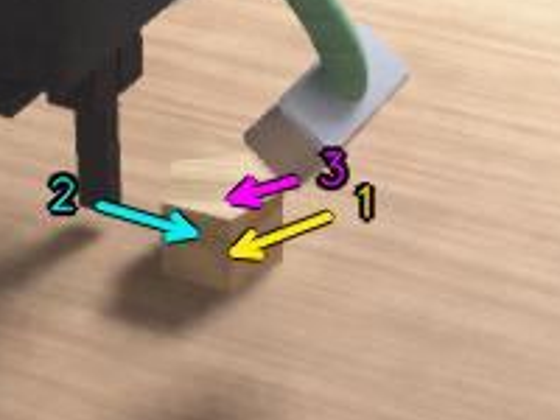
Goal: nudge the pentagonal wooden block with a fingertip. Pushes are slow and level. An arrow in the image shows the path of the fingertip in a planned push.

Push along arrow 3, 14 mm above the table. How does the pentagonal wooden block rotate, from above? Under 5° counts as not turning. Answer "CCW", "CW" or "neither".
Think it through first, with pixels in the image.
The push goes from [294, 180] to [233, 198].
In the image, it goes mostly left.
The center of mass is at [219, 221].
The push's line passes above the center of mass.
Pushing left, above the center of mass, turns it counterclockwise.
Answer: CCW
